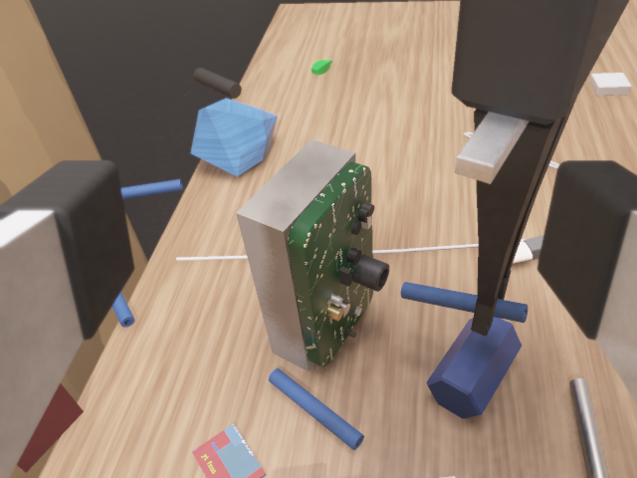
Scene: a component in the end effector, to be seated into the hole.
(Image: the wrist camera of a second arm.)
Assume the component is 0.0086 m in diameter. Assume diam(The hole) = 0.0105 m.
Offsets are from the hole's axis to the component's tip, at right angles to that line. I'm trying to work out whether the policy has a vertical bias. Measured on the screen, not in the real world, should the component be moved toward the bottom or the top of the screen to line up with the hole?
Top

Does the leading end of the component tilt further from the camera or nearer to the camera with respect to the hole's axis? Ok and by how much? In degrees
7 degrees further

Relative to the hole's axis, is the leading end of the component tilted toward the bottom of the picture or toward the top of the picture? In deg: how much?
10 degrees down

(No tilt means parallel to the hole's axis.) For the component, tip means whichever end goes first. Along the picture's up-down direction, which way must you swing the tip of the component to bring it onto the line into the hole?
Upward
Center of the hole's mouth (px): (383, 277)
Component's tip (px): (404, 290)
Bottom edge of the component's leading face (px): (402, 298)
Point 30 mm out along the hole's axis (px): (437, 299)
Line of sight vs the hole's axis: 73 degrees
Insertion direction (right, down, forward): [-0.84, -0.33, 0.43]
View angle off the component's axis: 68 degrees
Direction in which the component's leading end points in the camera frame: [-0.84, -0.13, 0.52]
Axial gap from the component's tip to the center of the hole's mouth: 12.8 mm
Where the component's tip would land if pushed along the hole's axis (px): (381, 280)
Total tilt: 13 degrees
